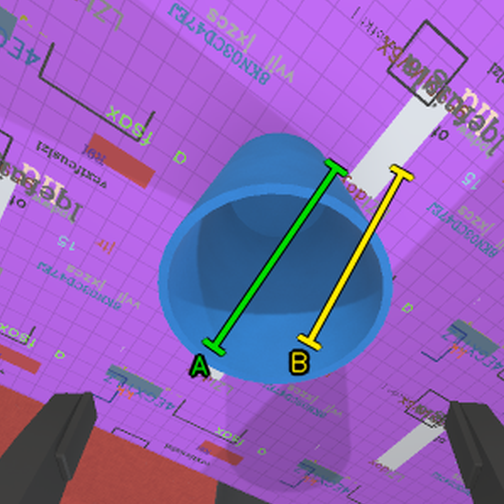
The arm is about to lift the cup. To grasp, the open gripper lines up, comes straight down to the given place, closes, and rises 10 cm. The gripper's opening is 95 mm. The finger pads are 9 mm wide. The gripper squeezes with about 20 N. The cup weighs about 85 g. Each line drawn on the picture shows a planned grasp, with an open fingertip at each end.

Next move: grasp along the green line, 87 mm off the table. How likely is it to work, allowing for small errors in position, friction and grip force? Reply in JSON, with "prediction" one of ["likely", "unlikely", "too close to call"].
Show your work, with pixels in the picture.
Open fingertips: (213, 347) and (336, 167)
Way in: clear.
The fingers overlap it by 21 mm from their tips.
Width at the pads: 84 mm
Once gripped, the pads press on it head-on.
Weight: about 85 g
Center of mass: (277, 230), 6 mm horizontally from the middle of where it's gripped
The pads can hold that.
Answer: {"prediction": "likely"}
